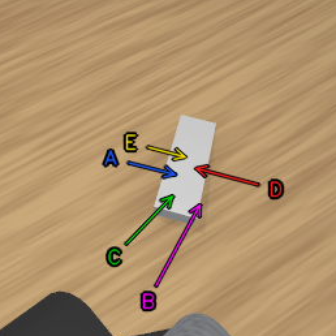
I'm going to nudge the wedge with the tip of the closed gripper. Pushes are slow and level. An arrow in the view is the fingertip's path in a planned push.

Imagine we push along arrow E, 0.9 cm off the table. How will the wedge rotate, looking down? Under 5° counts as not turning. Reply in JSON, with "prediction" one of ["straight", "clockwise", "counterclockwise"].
{"prediction": "clockwise"}
